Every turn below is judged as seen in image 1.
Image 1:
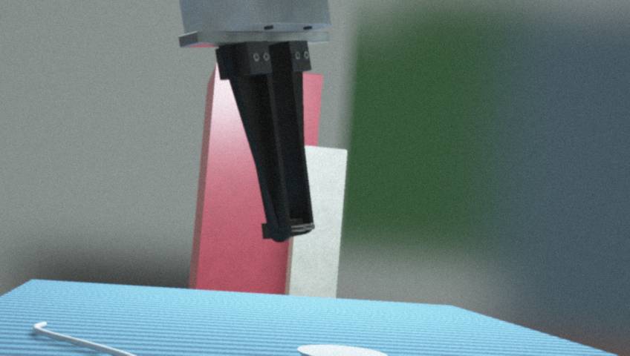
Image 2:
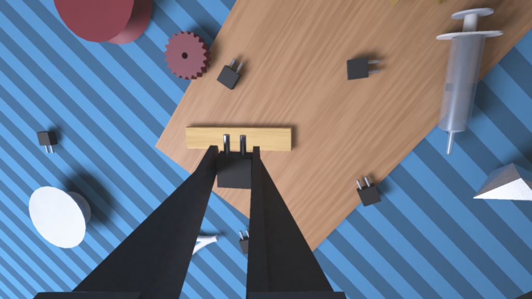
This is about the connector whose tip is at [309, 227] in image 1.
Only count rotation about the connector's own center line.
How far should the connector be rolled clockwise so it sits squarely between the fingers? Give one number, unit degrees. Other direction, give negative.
-5
